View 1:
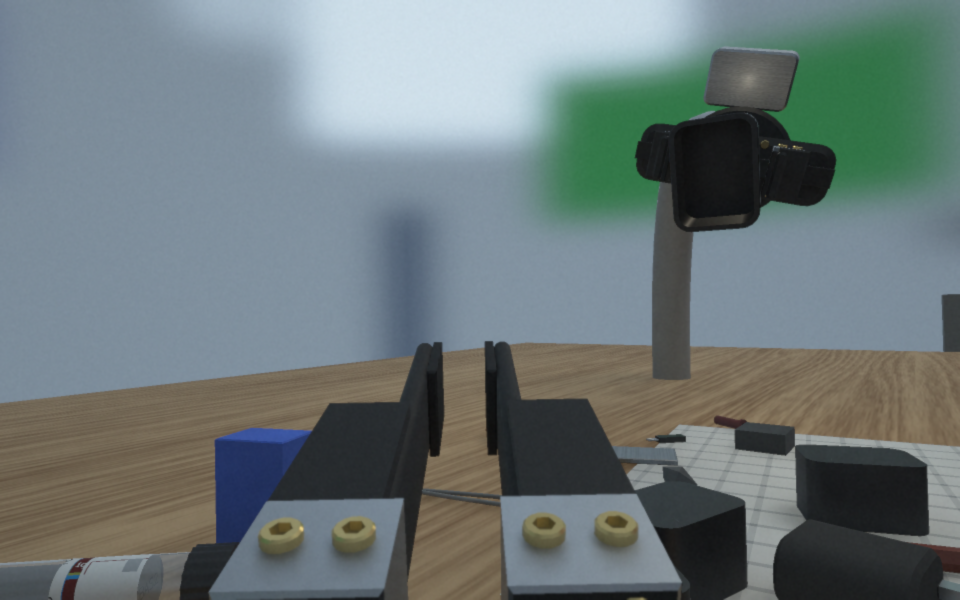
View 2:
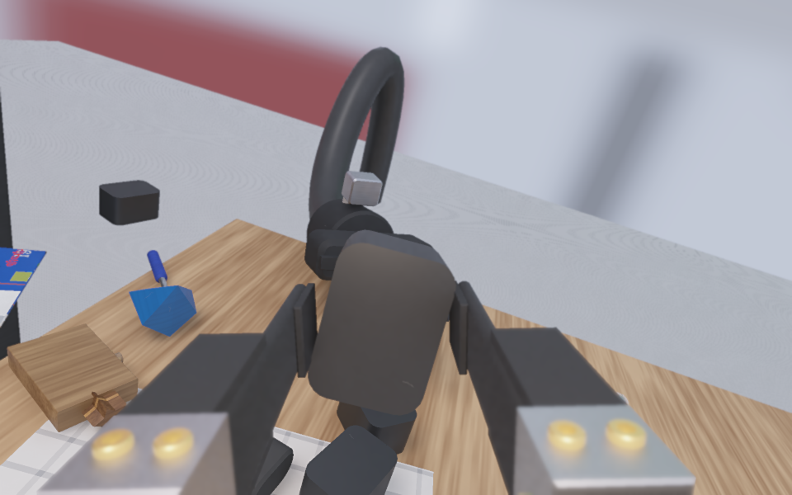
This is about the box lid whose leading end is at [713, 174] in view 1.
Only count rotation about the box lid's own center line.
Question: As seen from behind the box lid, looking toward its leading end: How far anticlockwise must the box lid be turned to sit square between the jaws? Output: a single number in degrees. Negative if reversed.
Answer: 16
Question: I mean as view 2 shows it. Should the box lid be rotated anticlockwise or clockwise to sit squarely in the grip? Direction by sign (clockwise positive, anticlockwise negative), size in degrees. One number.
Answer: -16
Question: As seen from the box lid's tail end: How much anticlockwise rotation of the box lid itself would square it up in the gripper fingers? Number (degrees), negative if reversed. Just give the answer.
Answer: 16
